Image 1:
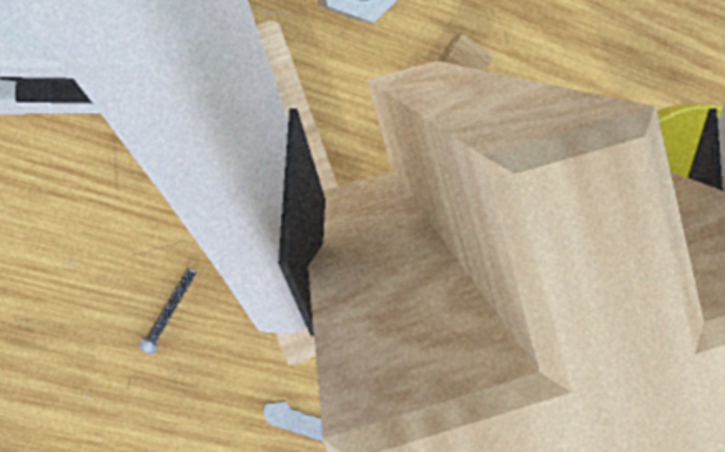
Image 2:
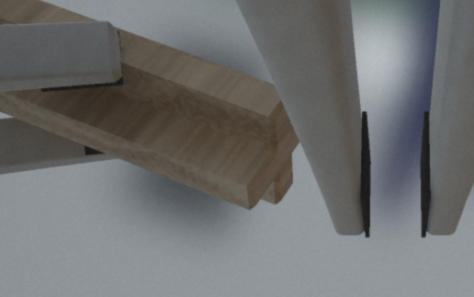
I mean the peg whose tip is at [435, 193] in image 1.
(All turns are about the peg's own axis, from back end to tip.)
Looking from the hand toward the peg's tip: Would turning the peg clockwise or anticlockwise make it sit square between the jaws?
clockwise

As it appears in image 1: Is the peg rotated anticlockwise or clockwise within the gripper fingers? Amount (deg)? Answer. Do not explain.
15 deg anticlockwise

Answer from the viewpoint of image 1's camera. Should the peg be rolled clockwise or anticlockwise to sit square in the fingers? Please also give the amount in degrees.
15 deg clockwise
